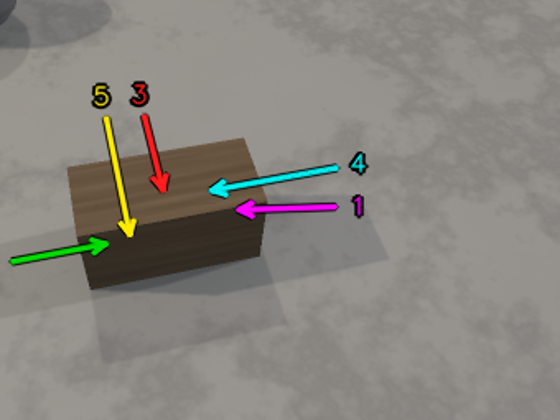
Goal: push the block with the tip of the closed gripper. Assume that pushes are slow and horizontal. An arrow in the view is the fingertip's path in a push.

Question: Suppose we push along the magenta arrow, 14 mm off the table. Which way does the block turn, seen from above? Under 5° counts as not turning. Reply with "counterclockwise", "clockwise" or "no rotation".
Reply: no rotation
